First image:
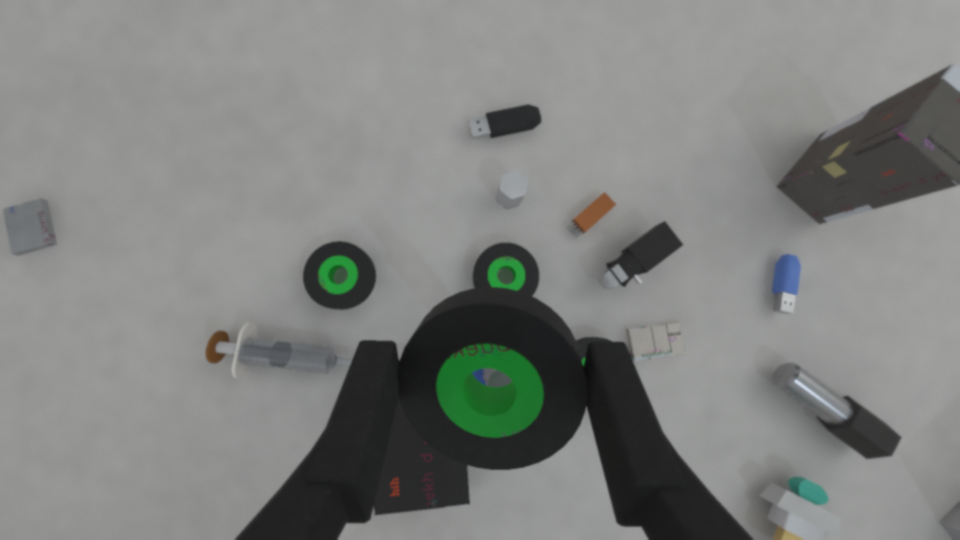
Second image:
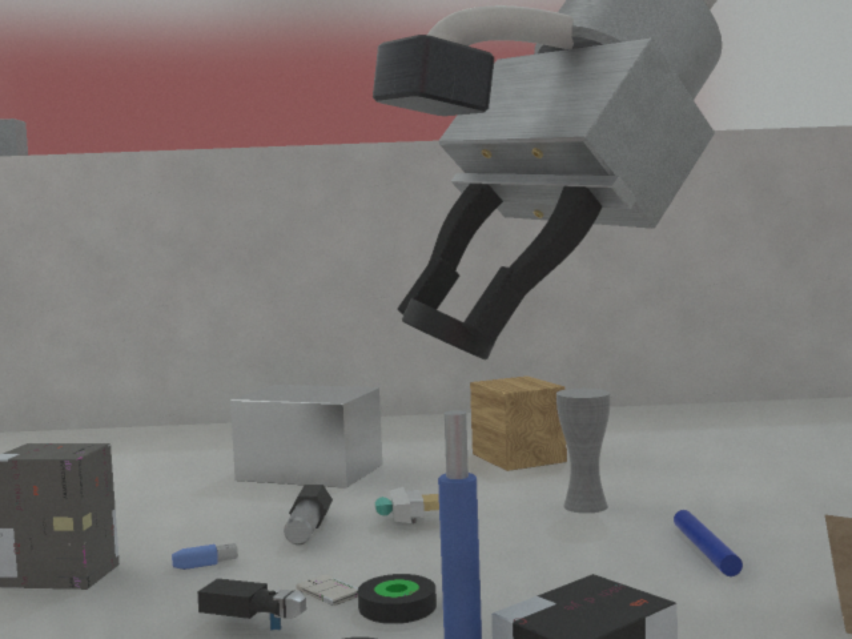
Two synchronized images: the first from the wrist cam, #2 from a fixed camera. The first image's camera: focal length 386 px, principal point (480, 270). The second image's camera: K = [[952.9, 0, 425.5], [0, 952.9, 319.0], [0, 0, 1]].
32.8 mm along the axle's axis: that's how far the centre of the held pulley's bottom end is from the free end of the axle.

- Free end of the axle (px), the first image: (503, 384)
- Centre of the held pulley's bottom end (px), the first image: (494, 366)
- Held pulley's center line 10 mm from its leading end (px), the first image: (489, 391)
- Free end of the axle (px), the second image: (455, 412)
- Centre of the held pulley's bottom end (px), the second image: (443, 340)
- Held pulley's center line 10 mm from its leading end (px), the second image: (453, 319)
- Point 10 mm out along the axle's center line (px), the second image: (454, 389)
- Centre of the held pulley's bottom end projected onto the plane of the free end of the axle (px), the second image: (446, 417)
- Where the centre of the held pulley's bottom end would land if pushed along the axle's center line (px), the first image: (484, 355)
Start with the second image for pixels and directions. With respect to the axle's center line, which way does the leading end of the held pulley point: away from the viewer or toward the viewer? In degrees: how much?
Toward, 6.0°
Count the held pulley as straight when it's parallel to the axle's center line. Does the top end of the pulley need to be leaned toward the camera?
Yes
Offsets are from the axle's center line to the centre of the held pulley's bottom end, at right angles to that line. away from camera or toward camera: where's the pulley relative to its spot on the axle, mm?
toward camera, 10 mm
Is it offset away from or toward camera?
Toward
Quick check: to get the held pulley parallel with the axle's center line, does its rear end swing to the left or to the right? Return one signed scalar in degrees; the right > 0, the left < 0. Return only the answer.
-26.8
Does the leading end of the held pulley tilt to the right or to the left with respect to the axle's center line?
Left
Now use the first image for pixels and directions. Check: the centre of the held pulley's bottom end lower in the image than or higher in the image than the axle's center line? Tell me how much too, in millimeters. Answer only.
Higher, 9 mm
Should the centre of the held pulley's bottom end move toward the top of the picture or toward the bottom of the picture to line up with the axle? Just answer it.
Down
